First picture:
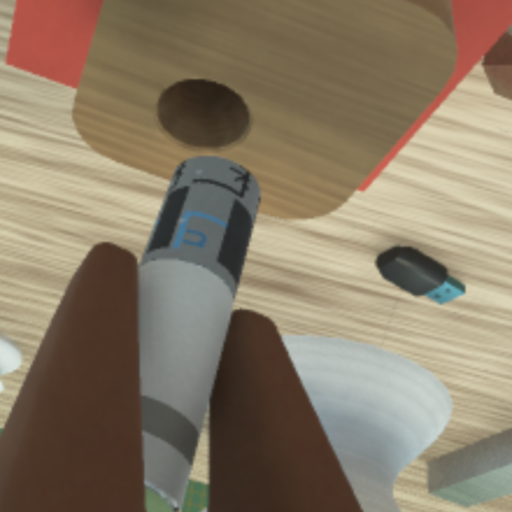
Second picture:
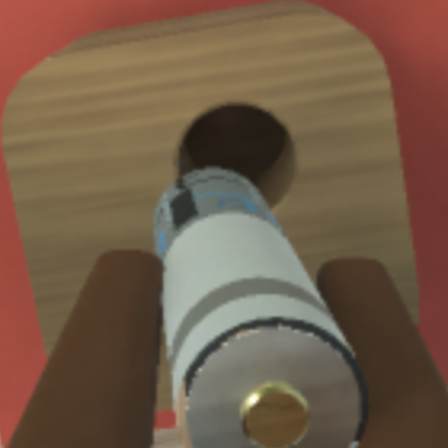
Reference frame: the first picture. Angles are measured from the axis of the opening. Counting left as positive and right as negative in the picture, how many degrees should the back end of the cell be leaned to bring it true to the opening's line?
-5°
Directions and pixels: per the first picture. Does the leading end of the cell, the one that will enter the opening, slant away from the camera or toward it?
away
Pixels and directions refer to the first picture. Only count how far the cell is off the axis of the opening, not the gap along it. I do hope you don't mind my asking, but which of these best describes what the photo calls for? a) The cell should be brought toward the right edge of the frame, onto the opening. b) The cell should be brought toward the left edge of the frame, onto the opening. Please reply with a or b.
b
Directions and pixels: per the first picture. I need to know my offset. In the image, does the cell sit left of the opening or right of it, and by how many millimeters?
Right of it, 4.7 mm
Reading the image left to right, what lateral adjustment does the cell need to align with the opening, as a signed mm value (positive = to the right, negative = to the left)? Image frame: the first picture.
-4.7 mm
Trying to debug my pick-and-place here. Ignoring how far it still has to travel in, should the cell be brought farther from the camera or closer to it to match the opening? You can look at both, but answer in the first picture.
Farther
